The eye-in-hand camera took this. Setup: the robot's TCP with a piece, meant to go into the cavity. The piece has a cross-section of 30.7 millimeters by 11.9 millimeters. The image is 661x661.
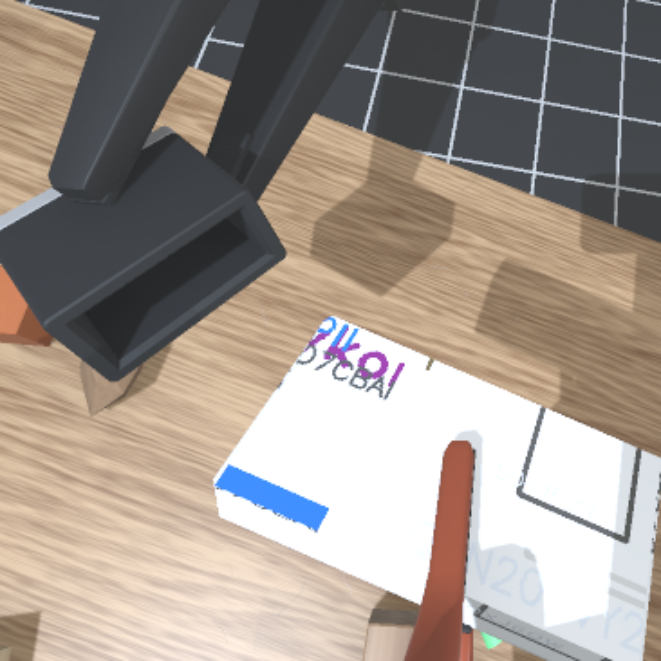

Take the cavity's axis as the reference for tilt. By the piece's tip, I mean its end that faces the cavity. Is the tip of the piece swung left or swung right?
It's swung left.
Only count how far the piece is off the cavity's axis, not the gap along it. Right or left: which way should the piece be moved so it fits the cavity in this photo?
right
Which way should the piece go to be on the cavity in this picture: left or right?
right
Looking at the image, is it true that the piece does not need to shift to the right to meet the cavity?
No
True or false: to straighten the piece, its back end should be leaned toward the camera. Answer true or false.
true
